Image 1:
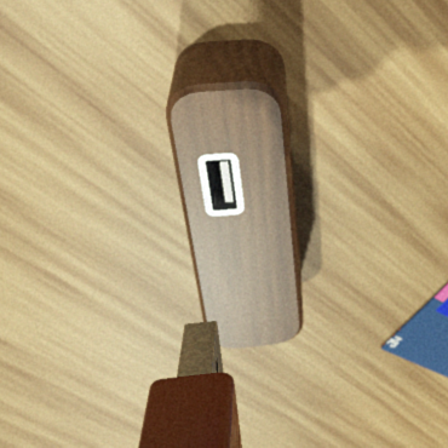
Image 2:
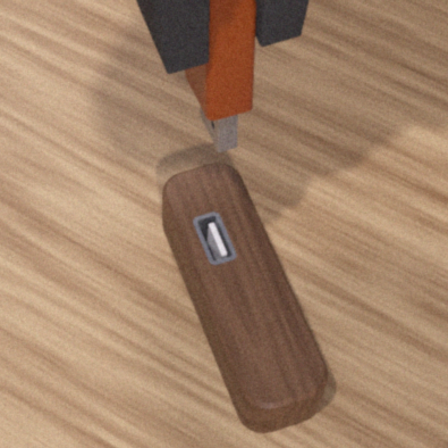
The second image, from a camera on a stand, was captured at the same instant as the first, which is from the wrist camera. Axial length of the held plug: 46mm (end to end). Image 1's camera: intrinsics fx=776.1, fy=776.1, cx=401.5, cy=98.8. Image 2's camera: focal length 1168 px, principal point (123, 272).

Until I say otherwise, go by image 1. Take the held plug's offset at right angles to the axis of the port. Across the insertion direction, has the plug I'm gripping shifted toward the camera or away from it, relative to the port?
It has shifted toward the camera.

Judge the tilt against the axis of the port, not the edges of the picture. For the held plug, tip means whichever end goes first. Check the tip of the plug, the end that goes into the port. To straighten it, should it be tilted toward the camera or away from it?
Toward the camera

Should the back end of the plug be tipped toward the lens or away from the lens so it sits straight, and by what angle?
Away from the lens, 8.4°

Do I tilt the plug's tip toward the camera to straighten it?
Yes.
